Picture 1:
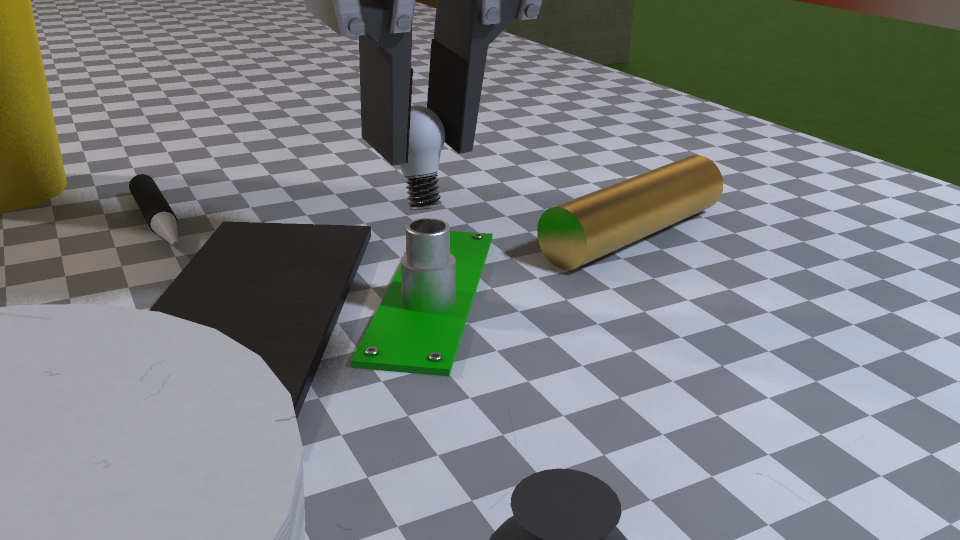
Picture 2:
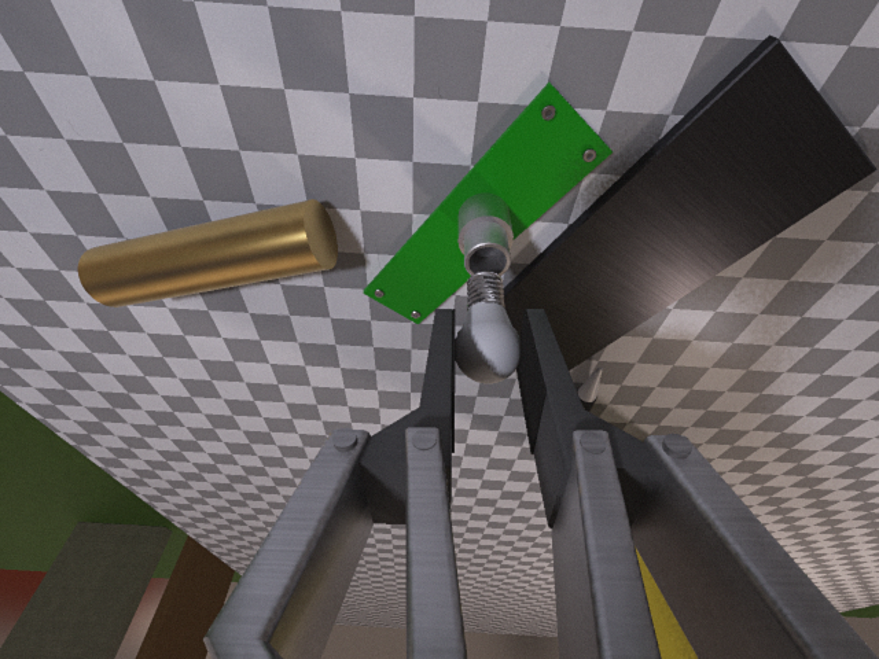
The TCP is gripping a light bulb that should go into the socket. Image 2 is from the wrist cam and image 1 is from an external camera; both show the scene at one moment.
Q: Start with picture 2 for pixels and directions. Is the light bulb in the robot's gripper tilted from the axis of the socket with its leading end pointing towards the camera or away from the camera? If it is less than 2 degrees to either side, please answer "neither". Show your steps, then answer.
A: Leading end at (484, 281)
30 mm back along its center line: (488, 365)
If it were straight, that would be at (490, 350)
The difference has a component of 17.0 px away from the camera
At about 2.23 px/mm, that's 17.0 / 2.23 = 7.6 mm
Its rear end leans asin(7.6 / 30) = 15° that way, so its leading end points towards the camera
Answer: Towards
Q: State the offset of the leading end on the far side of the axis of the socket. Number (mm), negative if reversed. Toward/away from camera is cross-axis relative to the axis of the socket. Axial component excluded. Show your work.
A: Picture 2: leading end at (484, 281), socket at (487, 262)
Picture 1: leading end at (425, 207), socket at (427, 226)
Let g be the gap along the axis, d the offset away from picture 2's camera, and s the offset to the right in picture 2
s ≈ -1.4 mm
In picture 2 it looks 5.9 mm out along the axis: 0.6 g + 0.8 d + 0.01 s = 5.9
In picture 1 it looks 6.6 mm out along the axis: 0.92 g + 0.31 d - 0.23 s = 6.6
Solving: g = 5.8 mm, d = 3.0 mm
Answer: 3.0
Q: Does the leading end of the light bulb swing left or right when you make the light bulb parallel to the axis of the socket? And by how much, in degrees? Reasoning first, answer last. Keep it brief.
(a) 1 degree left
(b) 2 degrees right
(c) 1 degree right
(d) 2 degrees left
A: Leading end at (484, 281)
30 mm back along its center line: (488, 365)
If it were straight, that would be at (490, 350)
The difference has a component of 3.2 px left
At about 3.54 px/mm, that's 3.2 / 3.54 = 0.9 mm
Its rear end leans asin(0.9 / 30) = 2° that way, so its leading end points right
Answer: d
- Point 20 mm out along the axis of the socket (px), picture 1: (427, 171)
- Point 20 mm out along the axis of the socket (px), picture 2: (491, 303)
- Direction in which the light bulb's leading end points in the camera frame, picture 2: [0.03, -0.88, 0.47]
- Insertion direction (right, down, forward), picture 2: [0.04, -0.73, 0.68]
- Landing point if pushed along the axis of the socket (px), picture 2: (484, 270)
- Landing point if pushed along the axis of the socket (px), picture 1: (425, 222)
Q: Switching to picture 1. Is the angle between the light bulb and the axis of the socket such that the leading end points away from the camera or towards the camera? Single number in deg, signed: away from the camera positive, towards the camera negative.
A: -13
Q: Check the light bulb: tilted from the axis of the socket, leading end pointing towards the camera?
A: Yes
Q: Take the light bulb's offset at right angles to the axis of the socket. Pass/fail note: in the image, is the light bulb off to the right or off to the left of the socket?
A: Off to the left
